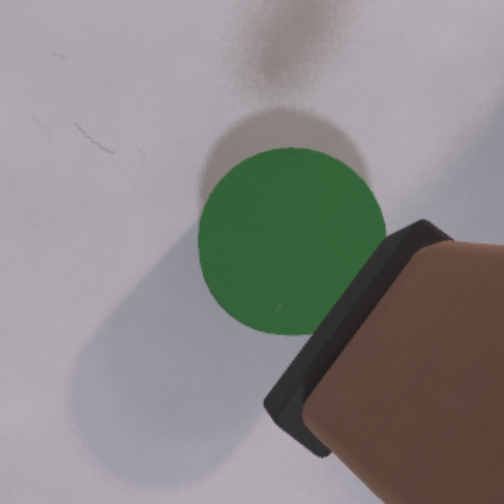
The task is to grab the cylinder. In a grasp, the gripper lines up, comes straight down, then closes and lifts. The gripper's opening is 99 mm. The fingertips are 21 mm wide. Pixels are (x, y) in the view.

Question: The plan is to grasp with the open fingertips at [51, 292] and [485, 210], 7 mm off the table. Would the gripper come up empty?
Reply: No
